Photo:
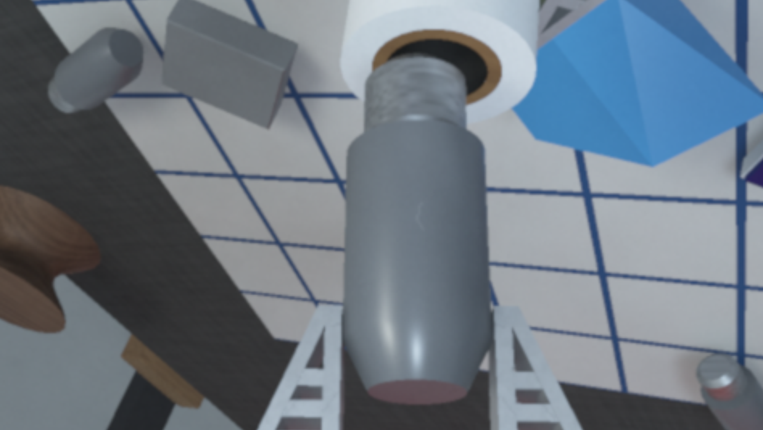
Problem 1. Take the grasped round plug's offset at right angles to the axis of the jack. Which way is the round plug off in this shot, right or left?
It's off to the left.
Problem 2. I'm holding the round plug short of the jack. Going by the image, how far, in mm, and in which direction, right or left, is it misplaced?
3.2 mm, left
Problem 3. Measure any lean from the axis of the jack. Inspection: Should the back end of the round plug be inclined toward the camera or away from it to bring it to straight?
The back end should be inclined 3° toward the camera.
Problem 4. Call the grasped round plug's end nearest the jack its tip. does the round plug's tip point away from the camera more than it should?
no
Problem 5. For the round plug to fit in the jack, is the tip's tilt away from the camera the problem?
No
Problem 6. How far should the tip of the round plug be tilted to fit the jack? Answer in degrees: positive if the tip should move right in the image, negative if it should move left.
+6°
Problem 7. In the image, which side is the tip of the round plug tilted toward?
Left
